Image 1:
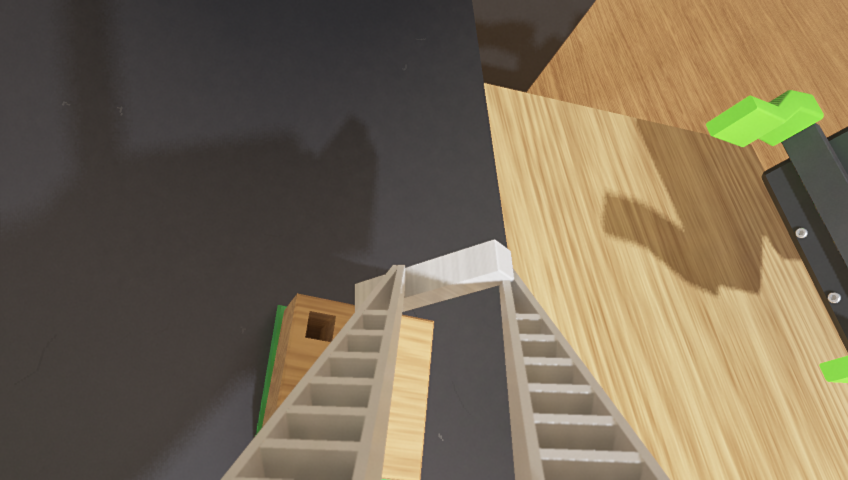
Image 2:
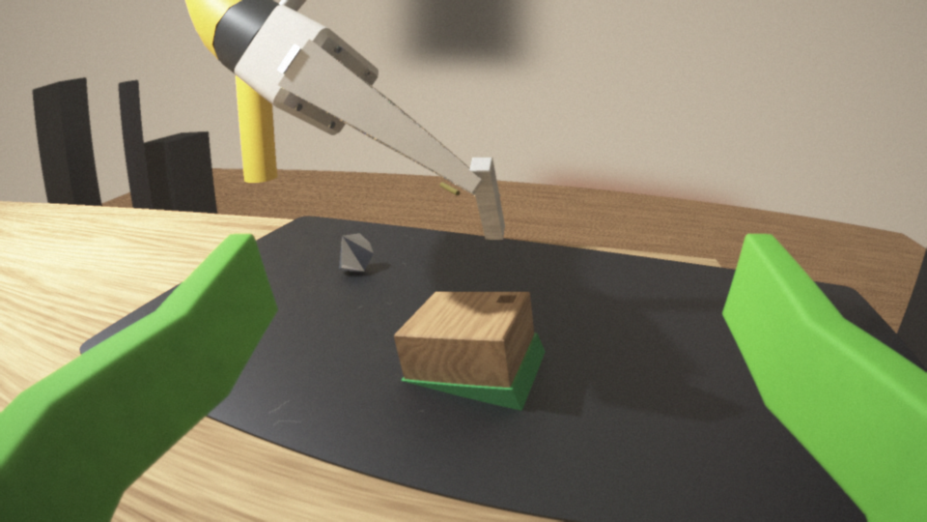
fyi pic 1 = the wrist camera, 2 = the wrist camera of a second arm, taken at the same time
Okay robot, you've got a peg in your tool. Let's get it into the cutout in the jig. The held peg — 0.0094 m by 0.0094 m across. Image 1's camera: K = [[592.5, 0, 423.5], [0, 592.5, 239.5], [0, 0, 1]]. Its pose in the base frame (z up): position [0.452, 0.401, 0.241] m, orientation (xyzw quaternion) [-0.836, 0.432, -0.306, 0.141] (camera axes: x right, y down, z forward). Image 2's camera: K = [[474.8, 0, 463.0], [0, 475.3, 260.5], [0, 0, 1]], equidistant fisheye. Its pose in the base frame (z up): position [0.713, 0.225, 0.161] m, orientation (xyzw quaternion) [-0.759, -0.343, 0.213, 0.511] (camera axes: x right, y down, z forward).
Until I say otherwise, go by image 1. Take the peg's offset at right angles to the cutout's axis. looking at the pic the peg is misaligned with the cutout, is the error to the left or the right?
to the right
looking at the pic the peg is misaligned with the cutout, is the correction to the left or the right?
to the left
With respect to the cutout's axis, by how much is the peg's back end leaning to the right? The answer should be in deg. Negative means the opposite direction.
34
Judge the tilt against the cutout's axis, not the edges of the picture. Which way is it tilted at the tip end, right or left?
left
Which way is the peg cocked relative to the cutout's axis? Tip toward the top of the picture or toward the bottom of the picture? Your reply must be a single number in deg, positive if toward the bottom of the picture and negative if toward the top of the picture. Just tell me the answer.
5
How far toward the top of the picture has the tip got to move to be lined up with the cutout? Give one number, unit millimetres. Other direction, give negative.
0
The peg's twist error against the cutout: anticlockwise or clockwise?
The twist error is anticlockwise.
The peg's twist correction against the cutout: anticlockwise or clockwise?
The twist correction is clockwise.
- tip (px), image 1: [363, 302]
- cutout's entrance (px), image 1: [320, 326]
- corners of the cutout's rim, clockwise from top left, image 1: [309, 310], [336, 315], [332, 342], [304, 337]
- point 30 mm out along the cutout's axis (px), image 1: [341, 307]
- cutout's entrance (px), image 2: [506, 298]
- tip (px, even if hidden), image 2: [495, 233]
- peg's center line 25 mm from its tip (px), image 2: [488, 201]
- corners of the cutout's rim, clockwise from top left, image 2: [500, 295], [517, 295], [513, 302], [495, 302]
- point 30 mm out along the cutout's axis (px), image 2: [500, 249]
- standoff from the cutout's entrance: 41 mm
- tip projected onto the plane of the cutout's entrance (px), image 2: [504, 302]
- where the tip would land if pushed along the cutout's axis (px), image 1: [332, 328]
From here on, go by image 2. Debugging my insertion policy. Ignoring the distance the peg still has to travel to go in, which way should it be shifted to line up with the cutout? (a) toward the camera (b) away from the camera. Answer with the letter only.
b
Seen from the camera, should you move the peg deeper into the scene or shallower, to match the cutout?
Deeper
